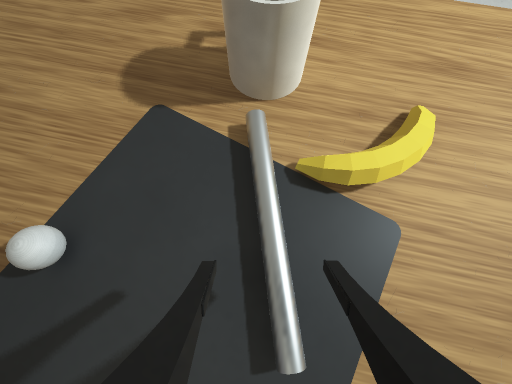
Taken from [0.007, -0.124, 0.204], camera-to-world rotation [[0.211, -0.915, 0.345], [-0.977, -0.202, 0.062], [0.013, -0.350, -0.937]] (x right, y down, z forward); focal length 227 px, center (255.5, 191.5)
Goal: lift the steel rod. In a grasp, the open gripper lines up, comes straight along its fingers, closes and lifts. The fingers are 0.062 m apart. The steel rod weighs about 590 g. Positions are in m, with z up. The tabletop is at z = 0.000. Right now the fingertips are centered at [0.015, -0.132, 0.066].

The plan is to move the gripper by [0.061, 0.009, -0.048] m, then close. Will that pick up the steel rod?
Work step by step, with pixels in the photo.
Open fingertips: [233, 193] and [304, 193]
Their height above the table: 0.018 m
Way in: clear.
The fingers overlap it by 0.006 m from their tips.
They meet a corner or a slope.
That's too steep for friction to hold.
Answer: No

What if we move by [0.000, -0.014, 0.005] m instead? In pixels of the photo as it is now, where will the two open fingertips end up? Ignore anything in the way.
[239, 270] and [350, 269]

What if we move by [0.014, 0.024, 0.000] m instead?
[184, 231] and [286, 231]

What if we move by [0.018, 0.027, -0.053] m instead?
[200, 239] and [275, 238]

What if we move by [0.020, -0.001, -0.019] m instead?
[230, 236] and [320, 236]

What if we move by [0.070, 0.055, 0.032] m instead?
[148, 115] and [257, 115]

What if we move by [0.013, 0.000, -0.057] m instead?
[230, 251] and [304, 251]
